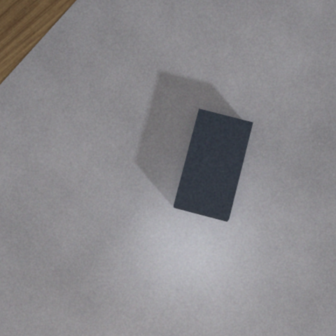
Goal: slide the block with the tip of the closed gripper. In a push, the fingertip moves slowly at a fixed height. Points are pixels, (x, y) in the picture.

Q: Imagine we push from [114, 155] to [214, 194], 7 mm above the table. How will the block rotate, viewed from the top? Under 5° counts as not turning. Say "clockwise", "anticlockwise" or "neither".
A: anticlockwise
